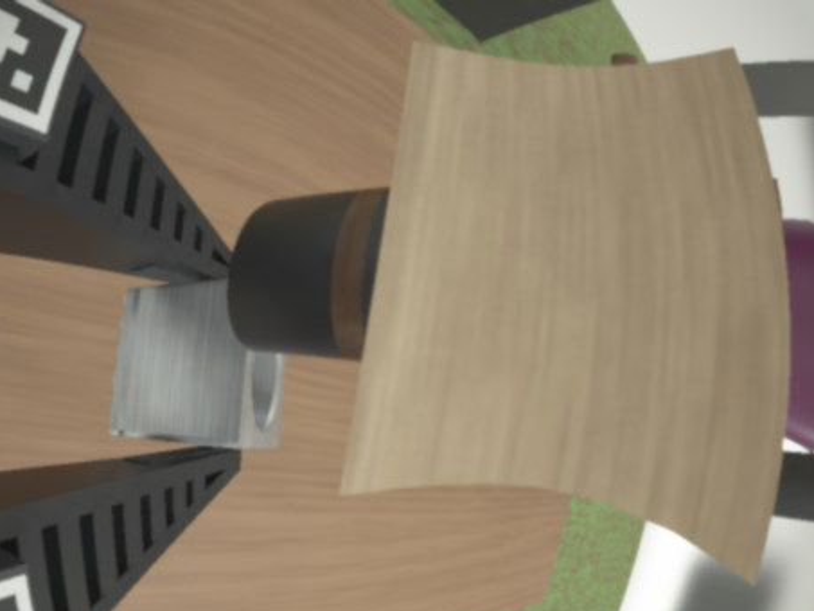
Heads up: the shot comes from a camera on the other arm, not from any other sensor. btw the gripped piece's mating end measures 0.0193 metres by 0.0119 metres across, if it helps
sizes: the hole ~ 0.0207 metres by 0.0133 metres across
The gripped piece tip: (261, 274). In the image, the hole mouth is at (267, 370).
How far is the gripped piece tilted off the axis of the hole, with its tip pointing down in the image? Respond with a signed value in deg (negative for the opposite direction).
-2
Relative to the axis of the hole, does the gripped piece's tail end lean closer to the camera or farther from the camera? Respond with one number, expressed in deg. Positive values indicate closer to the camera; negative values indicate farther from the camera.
19
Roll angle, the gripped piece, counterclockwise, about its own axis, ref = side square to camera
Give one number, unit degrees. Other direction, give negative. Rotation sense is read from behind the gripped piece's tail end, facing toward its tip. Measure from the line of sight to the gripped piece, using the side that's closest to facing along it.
-21
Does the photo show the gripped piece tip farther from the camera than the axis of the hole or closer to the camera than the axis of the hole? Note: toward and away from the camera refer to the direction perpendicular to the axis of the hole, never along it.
Closer
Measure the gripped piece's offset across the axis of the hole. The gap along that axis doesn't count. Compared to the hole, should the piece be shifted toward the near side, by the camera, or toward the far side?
Toward the far side, 23 mm.
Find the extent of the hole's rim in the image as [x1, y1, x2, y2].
[253, 312, 280, 427]
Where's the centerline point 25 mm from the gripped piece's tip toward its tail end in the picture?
(467, 274)
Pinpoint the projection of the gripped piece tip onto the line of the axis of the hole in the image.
(308, 371)
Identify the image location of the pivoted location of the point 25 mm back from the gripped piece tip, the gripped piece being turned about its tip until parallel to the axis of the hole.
(473, 278)
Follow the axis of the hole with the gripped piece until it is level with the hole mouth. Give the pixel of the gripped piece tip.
(207, 276)
